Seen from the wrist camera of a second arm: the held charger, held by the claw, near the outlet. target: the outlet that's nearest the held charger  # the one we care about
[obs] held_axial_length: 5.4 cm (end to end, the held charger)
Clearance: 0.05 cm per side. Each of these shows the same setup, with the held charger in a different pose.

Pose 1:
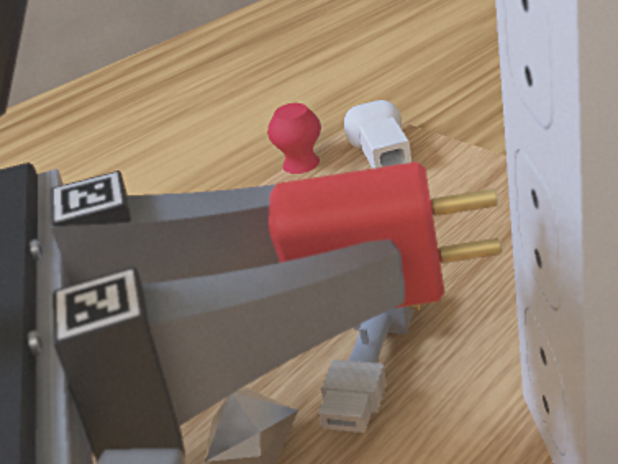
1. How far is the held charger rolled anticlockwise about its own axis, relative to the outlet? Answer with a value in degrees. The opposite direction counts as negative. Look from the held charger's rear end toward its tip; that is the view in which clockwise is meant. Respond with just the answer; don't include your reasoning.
-13
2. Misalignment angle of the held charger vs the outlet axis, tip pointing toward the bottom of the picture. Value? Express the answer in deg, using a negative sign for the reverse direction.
+4
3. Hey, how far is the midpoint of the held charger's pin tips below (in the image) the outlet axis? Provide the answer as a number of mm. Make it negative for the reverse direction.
-3.9
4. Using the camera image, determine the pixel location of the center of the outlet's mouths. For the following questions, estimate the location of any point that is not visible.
[536, 229]
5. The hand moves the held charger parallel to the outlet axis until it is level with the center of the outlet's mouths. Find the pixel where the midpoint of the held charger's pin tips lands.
[535, 213]
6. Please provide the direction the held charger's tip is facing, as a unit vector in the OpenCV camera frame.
[0.99, -0.15, 0.01]

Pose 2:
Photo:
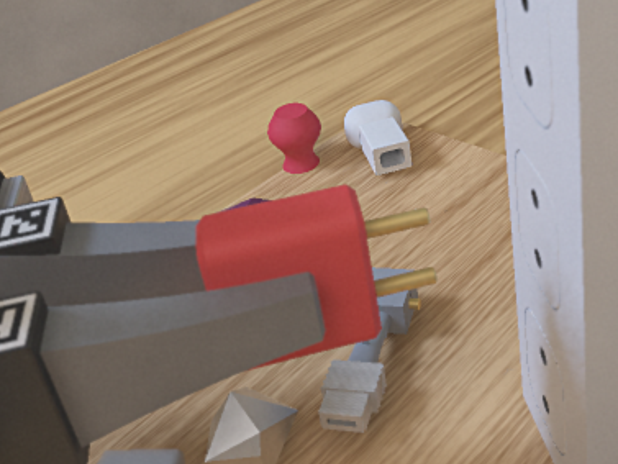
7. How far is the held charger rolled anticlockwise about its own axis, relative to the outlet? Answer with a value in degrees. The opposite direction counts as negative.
-2
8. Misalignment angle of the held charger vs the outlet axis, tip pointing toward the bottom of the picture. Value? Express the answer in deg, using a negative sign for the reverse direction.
0
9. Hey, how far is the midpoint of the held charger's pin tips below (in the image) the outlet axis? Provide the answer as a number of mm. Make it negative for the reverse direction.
-2.0
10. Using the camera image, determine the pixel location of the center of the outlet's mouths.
[536, 229]
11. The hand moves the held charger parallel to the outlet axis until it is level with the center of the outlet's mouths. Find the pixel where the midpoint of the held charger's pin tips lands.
[536, 221]
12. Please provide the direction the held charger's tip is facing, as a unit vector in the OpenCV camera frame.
[0.97, -0.20, 0.16]

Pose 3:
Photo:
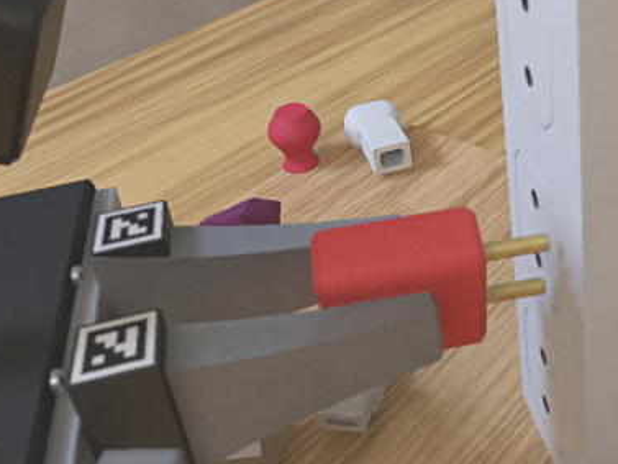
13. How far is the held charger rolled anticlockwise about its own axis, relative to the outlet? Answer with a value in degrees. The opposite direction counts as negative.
-18
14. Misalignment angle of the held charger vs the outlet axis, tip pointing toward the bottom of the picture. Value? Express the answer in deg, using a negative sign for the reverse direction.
+4
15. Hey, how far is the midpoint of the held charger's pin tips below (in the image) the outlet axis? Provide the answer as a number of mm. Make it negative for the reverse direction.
+8.8
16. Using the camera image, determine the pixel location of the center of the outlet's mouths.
[536, 229]
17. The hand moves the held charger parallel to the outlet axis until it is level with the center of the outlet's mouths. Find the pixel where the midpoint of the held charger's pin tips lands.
[556, 261]
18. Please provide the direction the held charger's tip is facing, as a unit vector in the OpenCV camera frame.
[0.98, -0.15, 0.08]

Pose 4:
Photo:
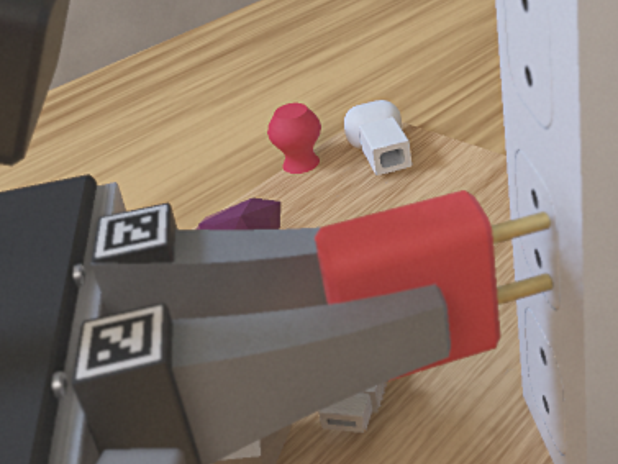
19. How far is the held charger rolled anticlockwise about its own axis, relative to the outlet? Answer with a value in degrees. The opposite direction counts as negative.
-1
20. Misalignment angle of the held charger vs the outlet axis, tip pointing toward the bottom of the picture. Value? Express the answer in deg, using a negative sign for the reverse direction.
-2
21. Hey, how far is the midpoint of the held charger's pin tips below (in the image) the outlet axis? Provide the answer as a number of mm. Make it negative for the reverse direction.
+5.9
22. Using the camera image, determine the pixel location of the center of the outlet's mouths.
[536, 229]
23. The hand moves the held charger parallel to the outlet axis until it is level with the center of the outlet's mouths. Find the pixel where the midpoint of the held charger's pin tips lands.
[553, 249]
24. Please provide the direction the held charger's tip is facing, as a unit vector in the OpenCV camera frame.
[0.95, -0.22, 0.21]

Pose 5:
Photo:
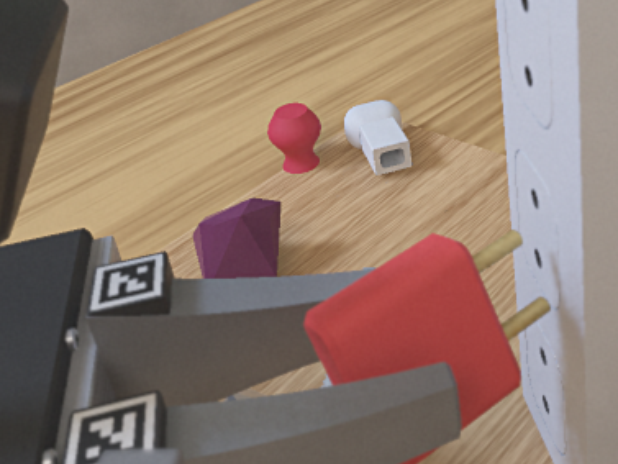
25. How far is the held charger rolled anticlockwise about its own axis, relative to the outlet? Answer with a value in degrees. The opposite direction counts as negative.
+20
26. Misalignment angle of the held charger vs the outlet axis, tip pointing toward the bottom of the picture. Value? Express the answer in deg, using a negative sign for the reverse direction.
-18
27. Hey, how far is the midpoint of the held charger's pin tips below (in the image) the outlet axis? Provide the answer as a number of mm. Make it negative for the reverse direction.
+9.5
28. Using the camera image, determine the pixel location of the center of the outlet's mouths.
[536, 229]
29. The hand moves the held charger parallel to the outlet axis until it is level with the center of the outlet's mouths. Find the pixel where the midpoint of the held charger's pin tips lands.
[554, 264]
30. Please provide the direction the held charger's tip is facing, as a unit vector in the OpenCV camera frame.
[0.80, -0.43, 0.41]

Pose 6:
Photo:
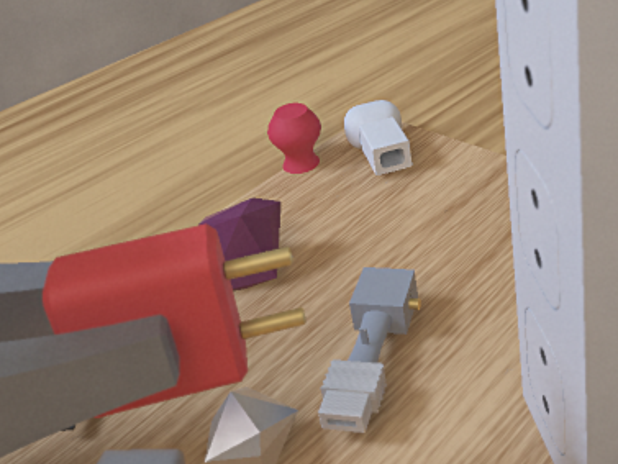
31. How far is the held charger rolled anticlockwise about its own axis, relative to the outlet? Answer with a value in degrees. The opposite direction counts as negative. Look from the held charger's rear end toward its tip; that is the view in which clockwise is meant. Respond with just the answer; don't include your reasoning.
0
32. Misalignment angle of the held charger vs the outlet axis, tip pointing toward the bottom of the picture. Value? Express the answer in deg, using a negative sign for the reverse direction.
0
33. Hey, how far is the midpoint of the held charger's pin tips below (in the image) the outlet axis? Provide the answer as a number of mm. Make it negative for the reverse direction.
0.0
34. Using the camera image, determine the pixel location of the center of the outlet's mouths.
[536, 229]
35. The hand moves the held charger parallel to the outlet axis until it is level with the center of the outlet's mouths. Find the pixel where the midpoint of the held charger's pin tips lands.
[536, 229]
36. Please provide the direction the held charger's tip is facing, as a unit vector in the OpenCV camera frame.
[0.97, -0.20, 0.16]

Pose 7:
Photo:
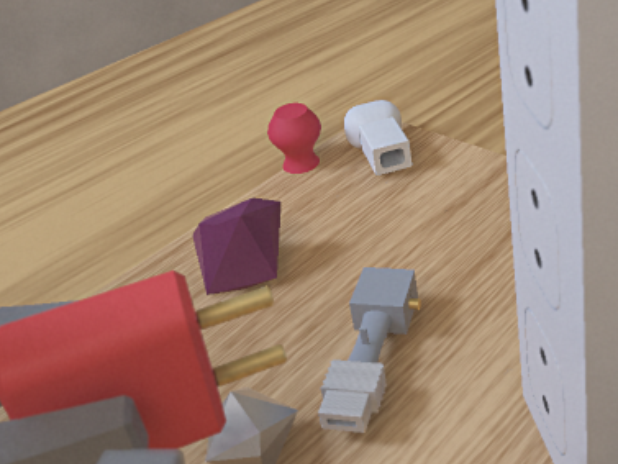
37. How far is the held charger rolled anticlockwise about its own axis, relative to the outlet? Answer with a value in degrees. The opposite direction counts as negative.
-7
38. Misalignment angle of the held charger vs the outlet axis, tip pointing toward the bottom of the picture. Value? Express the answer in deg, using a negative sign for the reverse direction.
-6
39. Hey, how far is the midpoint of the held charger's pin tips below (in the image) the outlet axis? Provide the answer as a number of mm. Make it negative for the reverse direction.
+7.5
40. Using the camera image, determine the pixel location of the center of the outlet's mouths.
[536, 229]
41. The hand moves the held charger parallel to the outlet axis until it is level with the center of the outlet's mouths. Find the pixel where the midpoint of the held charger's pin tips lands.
[561, 255]
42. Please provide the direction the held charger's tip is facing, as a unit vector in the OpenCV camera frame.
[0.92, -0.26, 0.29]

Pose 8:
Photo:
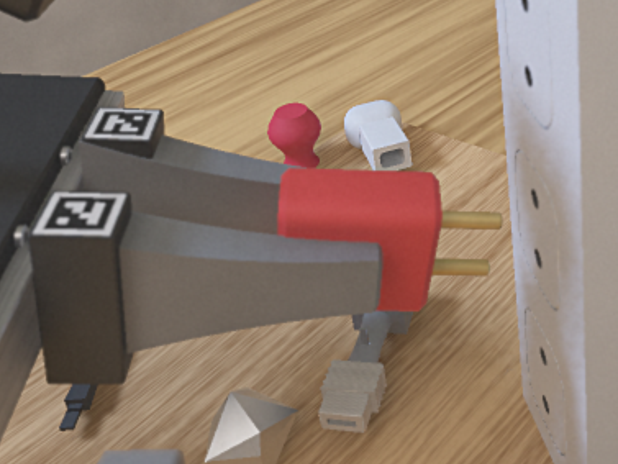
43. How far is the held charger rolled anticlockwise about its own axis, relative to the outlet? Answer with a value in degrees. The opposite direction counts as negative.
-15
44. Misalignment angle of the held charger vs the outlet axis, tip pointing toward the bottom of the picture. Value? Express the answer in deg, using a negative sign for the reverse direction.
+14
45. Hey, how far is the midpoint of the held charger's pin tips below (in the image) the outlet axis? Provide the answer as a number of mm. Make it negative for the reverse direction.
+1.4
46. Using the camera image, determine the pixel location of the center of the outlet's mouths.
[536, 229]
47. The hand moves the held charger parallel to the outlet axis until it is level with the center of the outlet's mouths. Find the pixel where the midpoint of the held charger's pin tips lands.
[536, 234]
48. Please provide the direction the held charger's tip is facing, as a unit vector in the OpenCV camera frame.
[0.99, 0.04, 0.12]
